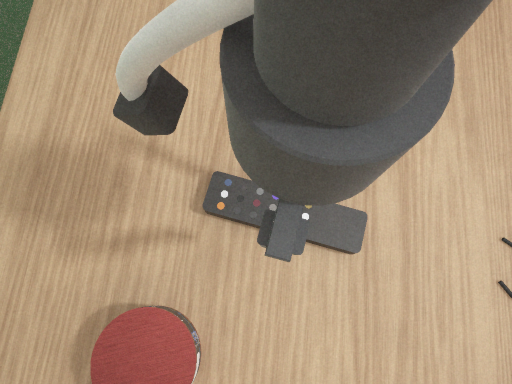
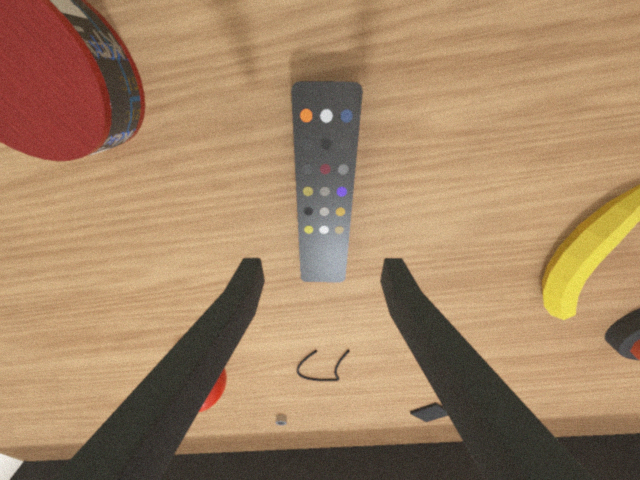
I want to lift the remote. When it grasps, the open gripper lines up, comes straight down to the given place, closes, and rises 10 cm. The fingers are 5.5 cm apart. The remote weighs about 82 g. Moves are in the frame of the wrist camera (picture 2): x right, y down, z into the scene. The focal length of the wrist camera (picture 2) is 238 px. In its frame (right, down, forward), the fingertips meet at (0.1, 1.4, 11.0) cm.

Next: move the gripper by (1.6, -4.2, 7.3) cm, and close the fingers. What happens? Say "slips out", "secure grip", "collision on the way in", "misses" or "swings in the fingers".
collision on the way in

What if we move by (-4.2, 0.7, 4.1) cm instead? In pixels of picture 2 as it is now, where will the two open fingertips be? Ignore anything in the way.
(211, 273) and (298, 273)

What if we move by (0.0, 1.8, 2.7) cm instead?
(274, 295) and (369, 295)
